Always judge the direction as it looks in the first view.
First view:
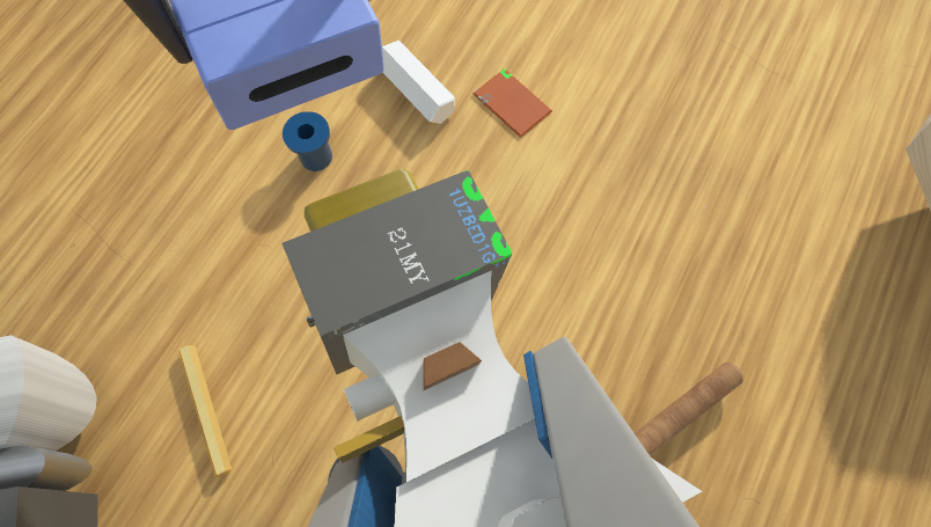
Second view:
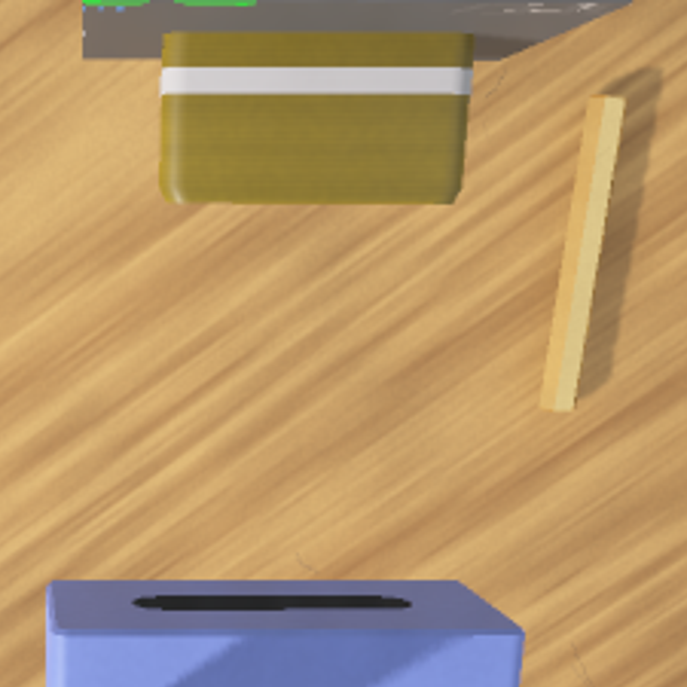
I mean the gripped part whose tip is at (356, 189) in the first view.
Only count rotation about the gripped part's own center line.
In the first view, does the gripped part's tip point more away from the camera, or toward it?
Away
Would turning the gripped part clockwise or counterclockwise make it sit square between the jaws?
Counterclockwise
